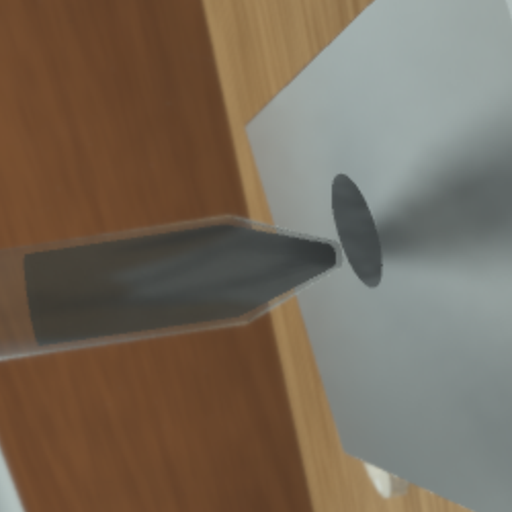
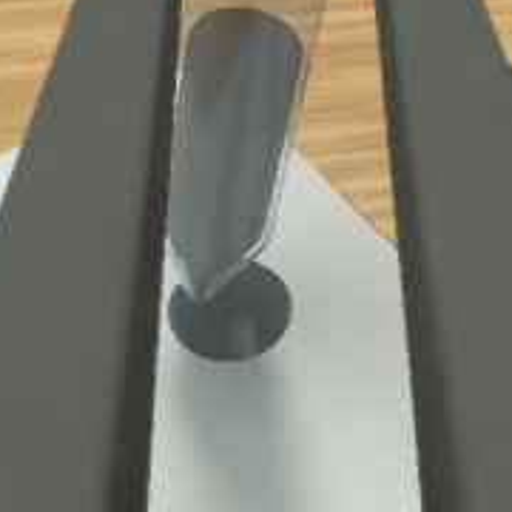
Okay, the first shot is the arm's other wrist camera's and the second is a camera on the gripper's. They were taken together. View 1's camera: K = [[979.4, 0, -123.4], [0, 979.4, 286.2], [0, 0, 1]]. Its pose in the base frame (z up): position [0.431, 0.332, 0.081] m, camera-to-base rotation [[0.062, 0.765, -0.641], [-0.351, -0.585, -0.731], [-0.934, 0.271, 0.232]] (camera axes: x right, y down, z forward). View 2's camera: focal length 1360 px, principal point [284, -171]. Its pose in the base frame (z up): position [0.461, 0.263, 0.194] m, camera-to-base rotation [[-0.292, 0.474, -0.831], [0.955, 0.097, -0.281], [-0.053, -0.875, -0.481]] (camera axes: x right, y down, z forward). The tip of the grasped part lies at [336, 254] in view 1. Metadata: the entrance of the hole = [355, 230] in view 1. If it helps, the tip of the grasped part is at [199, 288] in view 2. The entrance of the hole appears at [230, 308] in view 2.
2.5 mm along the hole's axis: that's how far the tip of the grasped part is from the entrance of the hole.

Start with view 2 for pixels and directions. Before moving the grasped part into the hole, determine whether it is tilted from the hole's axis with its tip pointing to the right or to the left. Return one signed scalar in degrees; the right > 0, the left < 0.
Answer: -9.2

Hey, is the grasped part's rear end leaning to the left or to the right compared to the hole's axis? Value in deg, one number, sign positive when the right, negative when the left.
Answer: 9.2
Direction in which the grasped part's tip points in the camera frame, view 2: [-0.15, 0.82, 0.55]
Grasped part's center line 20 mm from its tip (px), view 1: [200, 274]
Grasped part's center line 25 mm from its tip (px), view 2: [223, 163]
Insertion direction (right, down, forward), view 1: [0.95, -0.27, -0.16]
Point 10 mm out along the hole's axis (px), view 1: [285, 250]

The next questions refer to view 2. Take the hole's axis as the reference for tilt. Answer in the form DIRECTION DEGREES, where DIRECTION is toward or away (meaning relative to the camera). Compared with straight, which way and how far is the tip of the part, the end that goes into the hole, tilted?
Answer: away 2.1

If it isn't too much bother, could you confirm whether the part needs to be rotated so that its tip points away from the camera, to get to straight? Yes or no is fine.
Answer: No

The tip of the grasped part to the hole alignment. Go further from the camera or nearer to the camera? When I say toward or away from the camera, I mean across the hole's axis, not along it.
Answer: Nearer

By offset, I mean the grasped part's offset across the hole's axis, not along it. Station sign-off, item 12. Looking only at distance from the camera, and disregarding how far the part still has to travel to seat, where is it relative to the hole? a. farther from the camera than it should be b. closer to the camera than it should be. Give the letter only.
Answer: a
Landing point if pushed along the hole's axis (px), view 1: [353, 249]
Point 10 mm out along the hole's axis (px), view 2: [227, 258]
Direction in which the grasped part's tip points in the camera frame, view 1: [0.99, -0.15, -0.05]
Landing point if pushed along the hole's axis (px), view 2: [200, 300]

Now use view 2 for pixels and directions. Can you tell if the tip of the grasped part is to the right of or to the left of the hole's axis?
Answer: Left
